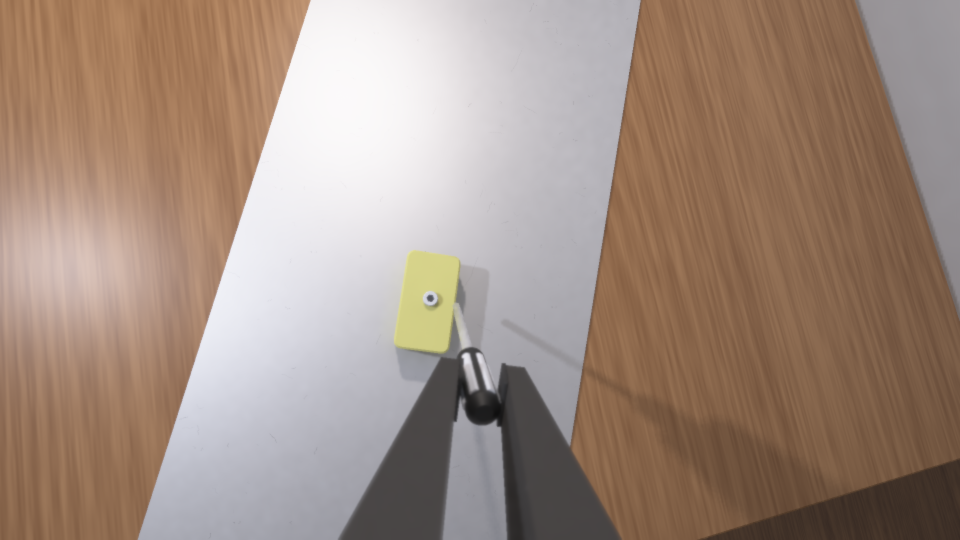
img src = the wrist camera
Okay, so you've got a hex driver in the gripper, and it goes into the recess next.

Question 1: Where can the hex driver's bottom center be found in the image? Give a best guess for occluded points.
(456, 305)

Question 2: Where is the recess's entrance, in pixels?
(430, 298)

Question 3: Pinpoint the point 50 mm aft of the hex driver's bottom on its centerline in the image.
(463, 332)

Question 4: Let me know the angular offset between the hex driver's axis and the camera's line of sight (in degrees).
16°

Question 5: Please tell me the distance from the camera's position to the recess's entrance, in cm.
28.5 cm

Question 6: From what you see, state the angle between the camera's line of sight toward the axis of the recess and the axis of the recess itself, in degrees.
7°

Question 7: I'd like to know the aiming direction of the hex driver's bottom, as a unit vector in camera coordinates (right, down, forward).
[-0.12, -0.19, 0.97]

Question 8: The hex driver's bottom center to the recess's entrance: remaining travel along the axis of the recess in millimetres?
Can't tell exactly from nearly end-on: probably 0 to 25 mm. A side view would settle it.

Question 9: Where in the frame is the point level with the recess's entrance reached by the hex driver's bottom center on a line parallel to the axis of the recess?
(454, 307)

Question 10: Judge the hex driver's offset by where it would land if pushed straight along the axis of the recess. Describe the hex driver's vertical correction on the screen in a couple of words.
Move it up

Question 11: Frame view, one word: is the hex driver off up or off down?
down

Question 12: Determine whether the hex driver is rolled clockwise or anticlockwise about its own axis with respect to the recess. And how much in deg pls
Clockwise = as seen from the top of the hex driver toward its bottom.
Unclear from this view: probably between 16° clockwise and 16° anticlockwise. A closer look or another angle would help.

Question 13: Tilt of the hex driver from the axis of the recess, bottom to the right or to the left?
right

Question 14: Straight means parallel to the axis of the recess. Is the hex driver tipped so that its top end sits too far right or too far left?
left

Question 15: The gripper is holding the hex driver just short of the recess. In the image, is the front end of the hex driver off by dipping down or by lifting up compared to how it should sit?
up

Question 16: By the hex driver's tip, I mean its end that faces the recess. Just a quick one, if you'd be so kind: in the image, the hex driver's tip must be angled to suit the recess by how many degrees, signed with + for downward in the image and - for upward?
+20°

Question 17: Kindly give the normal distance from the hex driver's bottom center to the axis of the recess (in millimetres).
15.6 mm
